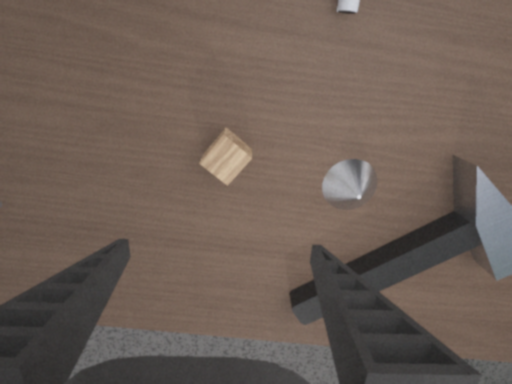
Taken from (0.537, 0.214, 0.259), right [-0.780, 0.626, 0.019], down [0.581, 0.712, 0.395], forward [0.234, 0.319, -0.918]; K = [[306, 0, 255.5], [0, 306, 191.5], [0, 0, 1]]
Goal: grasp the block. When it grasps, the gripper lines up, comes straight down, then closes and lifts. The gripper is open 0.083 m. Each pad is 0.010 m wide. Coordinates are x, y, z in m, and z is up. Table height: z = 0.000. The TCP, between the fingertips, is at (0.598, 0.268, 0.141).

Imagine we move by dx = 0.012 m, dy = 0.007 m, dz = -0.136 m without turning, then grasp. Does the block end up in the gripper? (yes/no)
no

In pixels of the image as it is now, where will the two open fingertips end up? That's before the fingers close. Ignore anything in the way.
(182, 173) and (276, 176)

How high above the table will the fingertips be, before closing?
0.005 m

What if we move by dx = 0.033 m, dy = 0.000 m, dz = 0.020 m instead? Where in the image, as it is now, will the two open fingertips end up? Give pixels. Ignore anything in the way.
(57, 317) and (255, 322)

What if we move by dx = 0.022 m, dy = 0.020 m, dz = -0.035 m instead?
(151, 256) and (290, 260)

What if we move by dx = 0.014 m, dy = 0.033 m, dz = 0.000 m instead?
(160, 306) and (325, 310)

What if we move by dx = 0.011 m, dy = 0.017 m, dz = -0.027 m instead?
(155, 251) and (302, 255)

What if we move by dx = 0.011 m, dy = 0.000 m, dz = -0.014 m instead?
(124, 244) and (288, 248)

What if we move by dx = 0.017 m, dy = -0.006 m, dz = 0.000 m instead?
(94, 259) and (274, 264)

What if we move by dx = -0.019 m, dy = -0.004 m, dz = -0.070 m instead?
(184, 167) and (312, 172)

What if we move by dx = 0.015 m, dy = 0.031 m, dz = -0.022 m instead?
(167, 276) and (313, 280)
